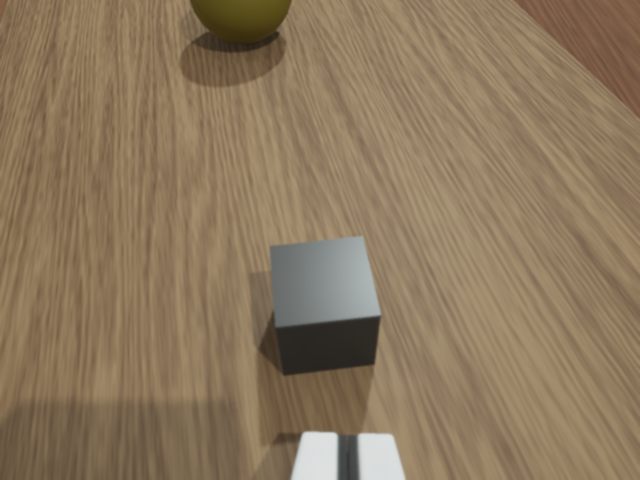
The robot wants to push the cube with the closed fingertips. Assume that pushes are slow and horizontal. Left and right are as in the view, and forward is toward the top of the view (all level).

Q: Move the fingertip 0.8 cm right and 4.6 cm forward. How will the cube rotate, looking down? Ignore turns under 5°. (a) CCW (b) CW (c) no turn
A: a

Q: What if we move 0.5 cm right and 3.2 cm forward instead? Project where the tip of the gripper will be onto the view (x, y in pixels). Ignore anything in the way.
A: (361, 341)
